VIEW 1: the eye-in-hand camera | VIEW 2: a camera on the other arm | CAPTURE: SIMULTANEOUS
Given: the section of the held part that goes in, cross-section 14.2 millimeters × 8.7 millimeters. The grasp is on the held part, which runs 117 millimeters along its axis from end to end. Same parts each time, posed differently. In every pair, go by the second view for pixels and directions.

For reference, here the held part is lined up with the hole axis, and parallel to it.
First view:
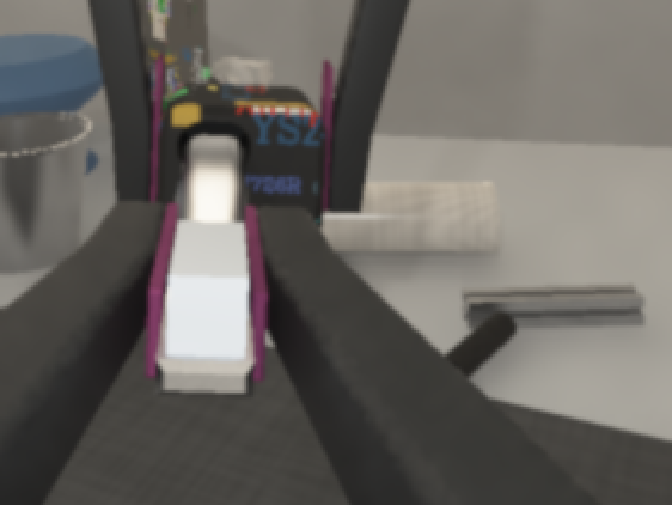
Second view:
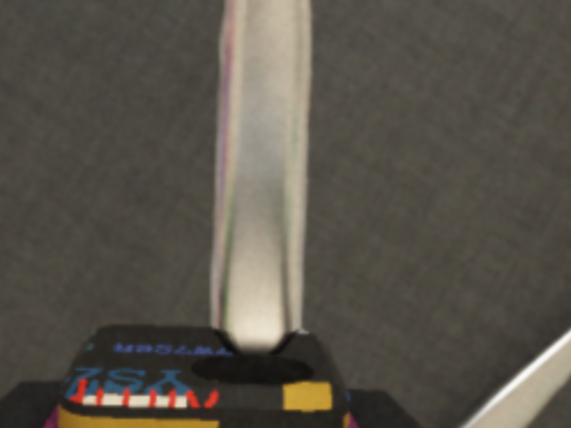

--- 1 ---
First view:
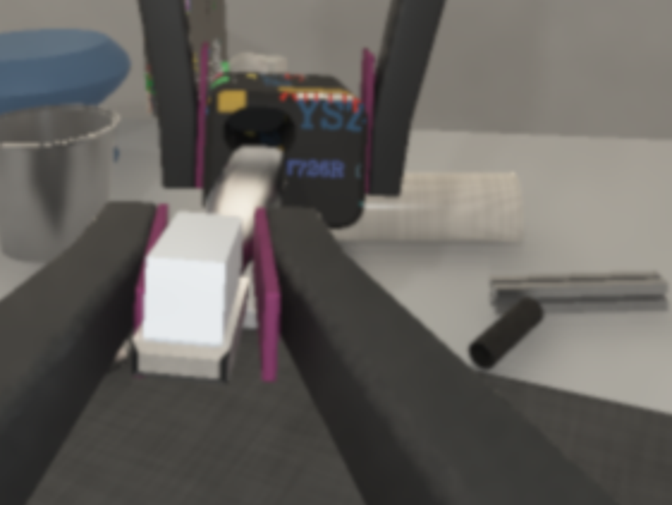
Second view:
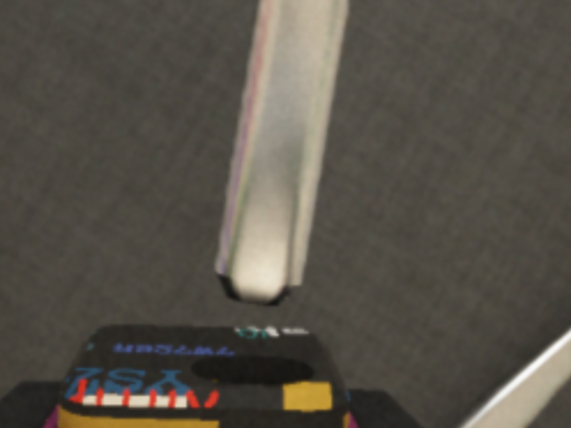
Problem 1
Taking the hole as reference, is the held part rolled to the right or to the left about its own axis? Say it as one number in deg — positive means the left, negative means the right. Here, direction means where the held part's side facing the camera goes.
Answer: 0.0
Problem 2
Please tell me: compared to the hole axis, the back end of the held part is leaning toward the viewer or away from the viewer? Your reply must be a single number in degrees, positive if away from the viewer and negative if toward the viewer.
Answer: -1.5
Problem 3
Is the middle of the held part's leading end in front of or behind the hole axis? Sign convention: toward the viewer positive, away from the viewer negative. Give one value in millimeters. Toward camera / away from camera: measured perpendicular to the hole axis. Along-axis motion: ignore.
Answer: -5
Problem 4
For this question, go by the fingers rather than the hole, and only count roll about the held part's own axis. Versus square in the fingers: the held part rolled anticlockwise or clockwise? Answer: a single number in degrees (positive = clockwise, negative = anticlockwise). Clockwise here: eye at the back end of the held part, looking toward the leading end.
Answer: 0.1
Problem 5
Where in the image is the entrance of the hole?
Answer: (252, 369)
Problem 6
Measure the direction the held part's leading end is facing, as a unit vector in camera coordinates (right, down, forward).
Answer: [-0.16, 0.98, 0.10]

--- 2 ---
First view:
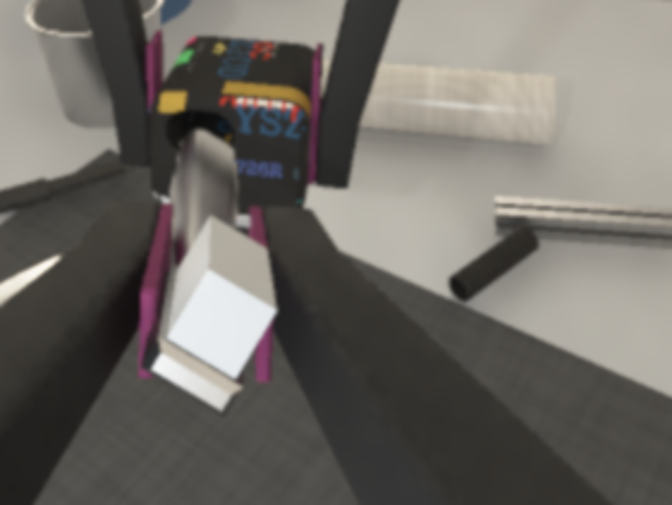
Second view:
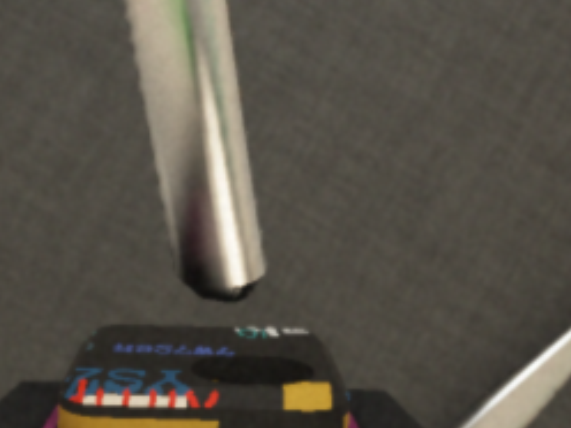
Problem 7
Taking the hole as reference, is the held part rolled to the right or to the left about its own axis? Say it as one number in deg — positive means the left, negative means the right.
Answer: 28.8
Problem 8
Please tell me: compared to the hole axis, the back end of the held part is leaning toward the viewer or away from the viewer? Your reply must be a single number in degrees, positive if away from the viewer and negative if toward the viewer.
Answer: -18.5
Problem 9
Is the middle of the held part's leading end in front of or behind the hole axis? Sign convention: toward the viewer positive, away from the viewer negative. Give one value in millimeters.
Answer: 3
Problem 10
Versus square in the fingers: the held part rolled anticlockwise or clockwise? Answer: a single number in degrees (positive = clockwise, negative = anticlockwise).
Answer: 28.8
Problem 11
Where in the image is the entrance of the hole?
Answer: (252, 369)
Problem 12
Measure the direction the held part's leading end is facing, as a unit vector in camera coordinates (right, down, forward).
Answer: [0.13, 0.92, 0.37]

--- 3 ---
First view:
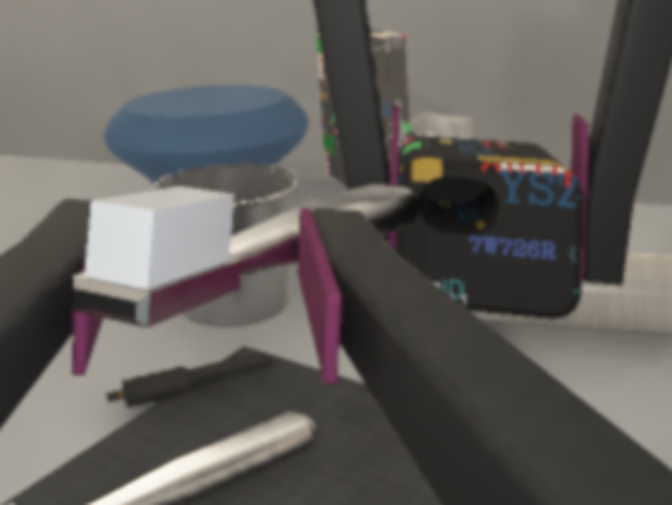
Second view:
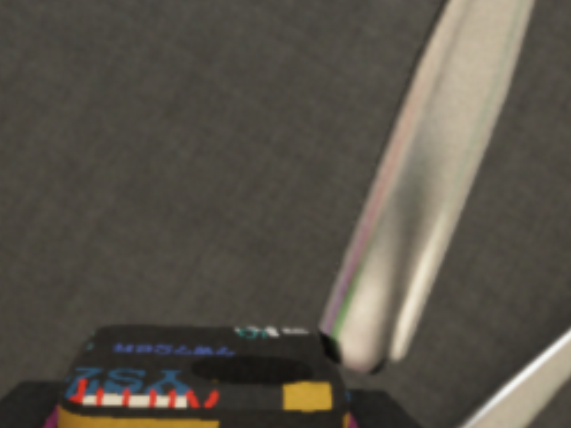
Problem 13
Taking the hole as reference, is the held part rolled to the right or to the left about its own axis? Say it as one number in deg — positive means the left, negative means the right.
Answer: 0.5
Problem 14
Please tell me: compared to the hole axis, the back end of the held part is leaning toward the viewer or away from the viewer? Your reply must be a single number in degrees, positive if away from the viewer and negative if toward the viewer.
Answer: -2.8
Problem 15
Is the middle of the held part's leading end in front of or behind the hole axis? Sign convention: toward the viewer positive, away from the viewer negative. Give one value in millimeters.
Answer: -2
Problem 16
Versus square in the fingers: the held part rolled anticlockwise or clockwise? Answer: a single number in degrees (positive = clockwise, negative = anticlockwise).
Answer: 2.1
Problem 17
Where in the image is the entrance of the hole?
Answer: (252, 369)
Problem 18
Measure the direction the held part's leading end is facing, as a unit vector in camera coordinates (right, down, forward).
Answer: [-0.33, 0.94, 0.14]

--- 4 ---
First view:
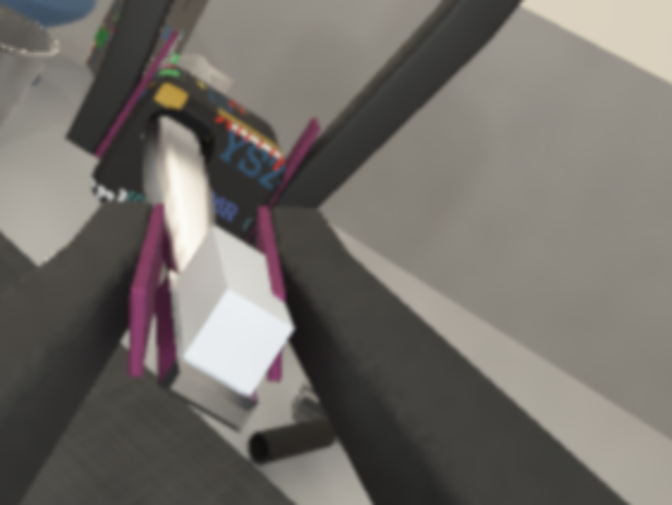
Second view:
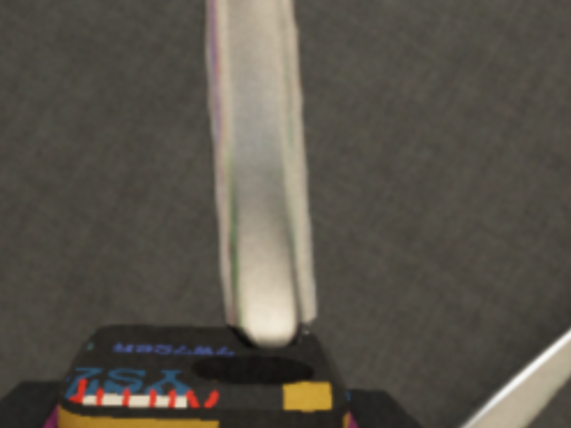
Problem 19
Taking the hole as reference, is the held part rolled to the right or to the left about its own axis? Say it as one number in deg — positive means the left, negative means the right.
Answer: 0.7
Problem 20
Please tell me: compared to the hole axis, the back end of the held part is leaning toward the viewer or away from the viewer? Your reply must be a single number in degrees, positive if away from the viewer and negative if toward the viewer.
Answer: -0.9
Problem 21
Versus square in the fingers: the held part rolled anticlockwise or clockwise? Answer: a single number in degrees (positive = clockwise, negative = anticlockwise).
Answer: 30.9
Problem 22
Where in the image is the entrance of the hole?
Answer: (252, 369)
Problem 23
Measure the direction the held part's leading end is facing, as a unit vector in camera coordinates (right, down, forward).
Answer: [0.07, 0.99, 0.08]

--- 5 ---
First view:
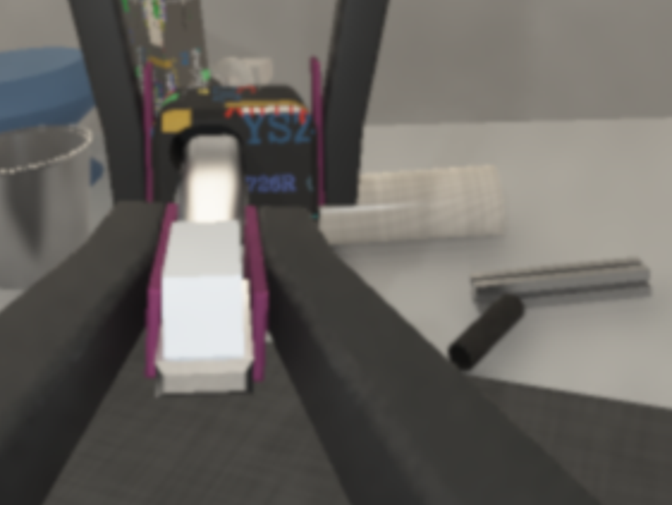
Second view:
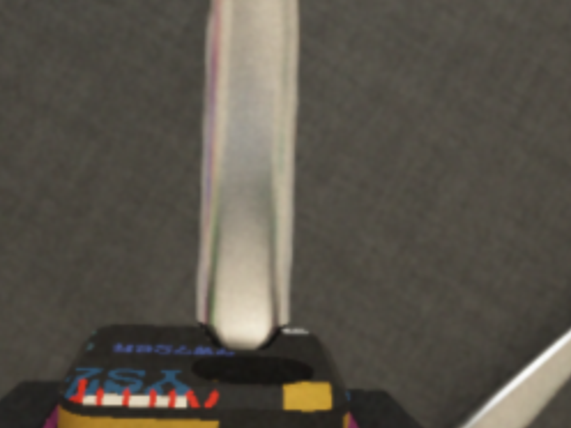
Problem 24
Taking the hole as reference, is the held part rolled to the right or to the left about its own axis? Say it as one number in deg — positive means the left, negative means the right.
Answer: 0.0
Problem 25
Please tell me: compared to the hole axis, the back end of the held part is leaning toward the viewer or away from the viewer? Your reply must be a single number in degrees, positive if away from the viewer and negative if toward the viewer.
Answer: 0.0
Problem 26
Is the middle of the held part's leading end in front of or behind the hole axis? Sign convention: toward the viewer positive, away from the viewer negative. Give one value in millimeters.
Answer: 1
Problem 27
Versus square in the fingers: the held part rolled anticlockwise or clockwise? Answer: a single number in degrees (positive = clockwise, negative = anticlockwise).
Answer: -4.0
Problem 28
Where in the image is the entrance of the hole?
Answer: (252, 369)
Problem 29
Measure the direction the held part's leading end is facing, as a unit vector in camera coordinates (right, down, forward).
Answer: [-0.04, 1.00, 0.07]
